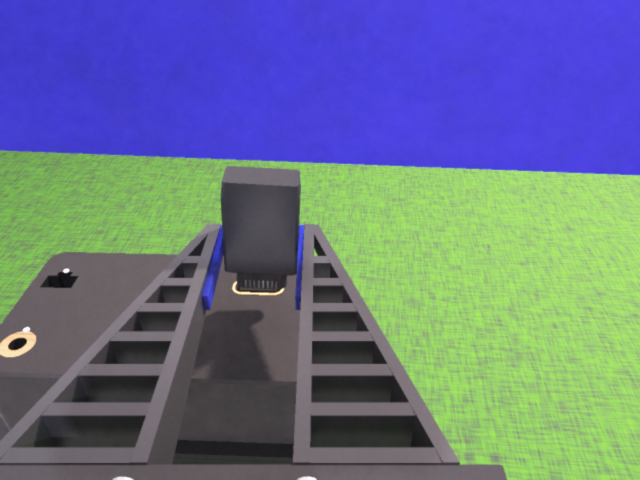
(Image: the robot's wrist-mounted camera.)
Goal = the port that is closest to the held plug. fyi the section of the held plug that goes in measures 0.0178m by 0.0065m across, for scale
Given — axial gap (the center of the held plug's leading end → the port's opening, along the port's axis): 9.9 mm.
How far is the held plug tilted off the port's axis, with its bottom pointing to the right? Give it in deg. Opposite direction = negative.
-4

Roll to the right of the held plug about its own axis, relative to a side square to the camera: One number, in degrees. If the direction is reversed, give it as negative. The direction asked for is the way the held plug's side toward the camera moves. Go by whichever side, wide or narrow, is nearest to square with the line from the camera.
-5

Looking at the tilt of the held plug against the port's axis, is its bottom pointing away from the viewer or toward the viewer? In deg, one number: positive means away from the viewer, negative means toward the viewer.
1

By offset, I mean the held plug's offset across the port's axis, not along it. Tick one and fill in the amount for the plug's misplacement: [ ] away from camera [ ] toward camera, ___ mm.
Toward camera, 9.4 mm

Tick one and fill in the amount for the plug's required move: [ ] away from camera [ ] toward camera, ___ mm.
Away from camera, 9.4 mm

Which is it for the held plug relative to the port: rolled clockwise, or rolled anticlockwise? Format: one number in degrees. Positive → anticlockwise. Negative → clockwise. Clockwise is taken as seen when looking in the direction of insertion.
2

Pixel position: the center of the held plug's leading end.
(261, 283)

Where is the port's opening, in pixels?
(258, 286)

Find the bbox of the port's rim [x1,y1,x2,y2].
[234, 280, 282, 293]

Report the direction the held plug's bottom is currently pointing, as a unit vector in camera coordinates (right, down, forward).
[-0.06, 0.80, 0.59]

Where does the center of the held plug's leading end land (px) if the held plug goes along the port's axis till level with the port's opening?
(263, 303)

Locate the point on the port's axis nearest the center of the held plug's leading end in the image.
(256, 266)

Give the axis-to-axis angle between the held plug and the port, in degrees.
4°
